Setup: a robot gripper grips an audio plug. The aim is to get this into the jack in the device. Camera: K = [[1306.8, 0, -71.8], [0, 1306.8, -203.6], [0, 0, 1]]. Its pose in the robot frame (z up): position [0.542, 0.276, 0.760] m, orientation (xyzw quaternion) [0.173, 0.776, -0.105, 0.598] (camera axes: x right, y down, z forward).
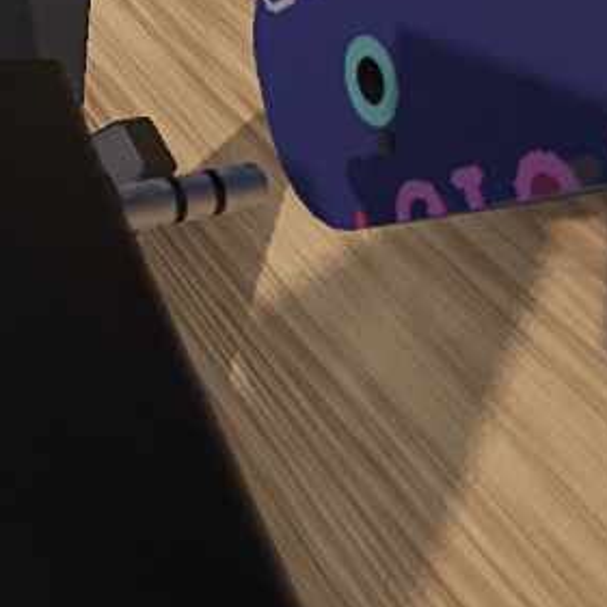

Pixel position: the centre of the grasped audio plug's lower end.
(259, 182)
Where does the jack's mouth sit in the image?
(371, 80)
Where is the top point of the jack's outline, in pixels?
(365, 55)
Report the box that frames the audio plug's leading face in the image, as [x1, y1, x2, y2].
[251, 167, 268, 198]
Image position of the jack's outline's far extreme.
(357, 83)
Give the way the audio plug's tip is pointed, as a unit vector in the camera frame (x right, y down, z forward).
[0.94, -0.06, 0.34]
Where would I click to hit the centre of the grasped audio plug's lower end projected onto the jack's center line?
(280, 91)
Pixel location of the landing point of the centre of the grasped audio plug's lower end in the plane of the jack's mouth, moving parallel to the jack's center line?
(347, 171)
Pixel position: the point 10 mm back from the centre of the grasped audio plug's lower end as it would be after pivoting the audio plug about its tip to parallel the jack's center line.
(144, 198)
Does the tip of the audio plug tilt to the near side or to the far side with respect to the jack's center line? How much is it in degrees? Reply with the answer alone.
Far side, 4°
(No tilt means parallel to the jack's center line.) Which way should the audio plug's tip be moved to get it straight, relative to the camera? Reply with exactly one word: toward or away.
toward
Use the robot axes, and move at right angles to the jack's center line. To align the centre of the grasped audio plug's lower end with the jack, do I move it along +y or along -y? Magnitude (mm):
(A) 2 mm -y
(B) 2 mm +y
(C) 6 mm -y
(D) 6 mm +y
C
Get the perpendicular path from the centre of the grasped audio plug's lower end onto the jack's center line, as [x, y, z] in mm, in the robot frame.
[-6.7, -6.0, 0.0]
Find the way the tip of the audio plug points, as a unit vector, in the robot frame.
[0.07, -0.05, -1.00]
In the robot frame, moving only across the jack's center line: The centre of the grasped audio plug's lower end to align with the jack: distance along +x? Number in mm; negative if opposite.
-7
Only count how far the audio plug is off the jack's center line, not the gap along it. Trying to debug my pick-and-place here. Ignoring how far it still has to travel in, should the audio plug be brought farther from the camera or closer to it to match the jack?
Closer
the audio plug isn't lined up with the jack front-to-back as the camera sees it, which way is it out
back, away from the camera
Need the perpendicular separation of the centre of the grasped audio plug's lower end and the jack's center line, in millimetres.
9 mm
